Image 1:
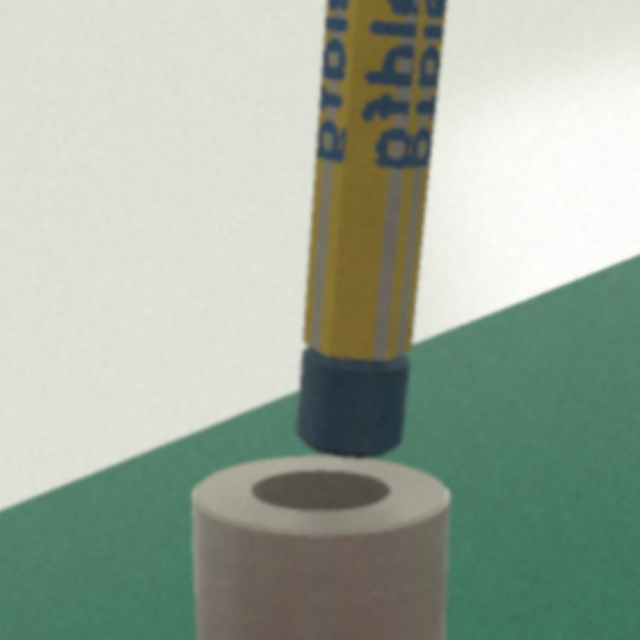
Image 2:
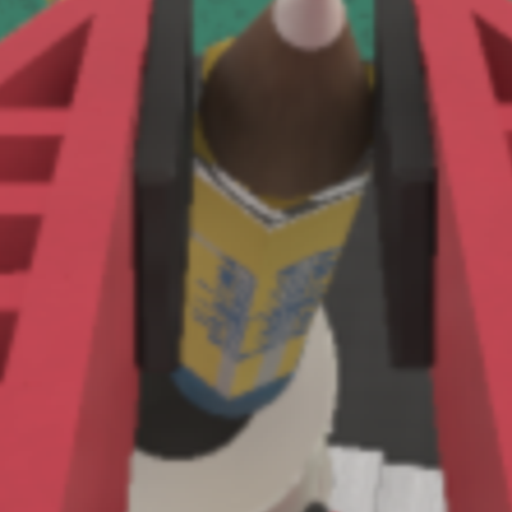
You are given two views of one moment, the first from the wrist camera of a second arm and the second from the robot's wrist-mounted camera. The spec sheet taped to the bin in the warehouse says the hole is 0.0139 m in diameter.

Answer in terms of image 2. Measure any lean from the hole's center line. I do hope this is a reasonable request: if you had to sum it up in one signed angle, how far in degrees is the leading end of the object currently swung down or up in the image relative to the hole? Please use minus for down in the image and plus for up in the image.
+5.1°

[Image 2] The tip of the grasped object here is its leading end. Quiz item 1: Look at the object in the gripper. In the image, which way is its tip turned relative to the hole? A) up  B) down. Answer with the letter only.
A

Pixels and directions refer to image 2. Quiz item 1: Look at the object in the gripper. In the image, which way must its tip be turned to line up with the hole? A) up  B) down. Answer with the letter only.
B

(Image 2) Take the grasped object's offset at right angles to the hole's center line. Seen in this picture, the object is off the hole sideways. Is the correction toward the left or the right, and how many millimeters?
Toward the left, 4 mm

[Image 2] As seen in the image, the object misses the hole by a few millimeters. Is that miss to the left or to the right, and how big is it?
To the right, 4 mm

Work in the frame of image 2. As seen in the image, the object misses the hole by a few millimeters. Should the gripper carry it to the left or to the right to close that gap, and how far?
To the left, 4 mm

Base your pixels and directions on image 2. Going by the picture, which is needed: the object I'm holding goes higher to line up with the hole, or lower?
lower

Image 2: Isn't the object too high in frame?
Yes

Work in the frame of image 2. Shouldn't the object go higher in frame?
No
